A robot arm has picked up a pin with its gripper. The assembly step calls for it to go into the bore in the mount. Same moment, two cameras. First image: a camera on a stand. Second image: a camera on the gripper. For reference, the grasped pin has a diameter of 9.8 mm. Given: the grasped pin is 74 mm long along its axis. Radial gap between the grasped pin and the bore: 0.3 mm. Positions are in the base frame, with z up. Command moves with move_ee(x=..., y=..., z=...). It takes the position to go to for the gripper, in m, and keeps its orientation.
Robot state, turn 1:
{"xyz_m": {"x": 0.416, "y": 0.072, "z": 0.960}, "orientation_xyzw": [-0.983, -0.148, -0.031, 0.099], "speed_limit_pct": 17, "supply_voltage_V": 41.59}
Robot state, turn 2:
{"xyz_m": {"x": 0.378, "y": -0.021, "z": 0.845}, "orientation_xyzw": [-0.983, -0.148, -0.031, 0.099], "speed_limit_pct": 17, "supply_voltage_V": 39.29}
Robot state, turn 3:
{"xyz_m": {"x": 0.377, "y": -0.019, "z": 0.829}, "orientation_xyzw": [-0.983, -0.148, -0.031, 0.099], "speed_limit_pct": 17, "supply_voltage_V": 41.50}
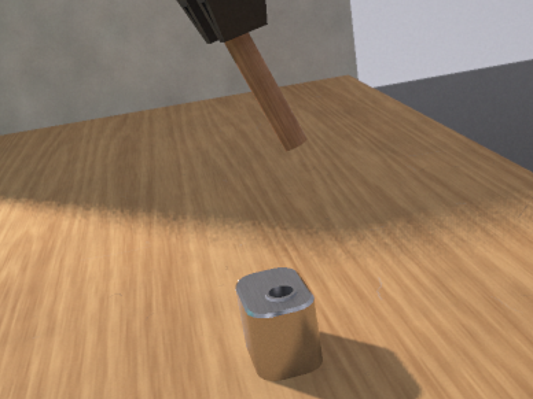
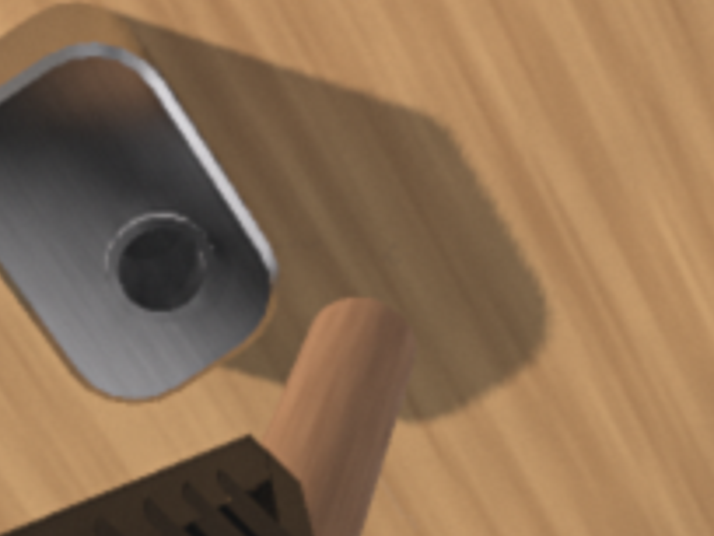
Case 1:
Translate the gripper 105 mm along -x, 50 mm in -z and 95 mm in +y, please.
move_ee(x=0.272, y=0.076, z=0.779)
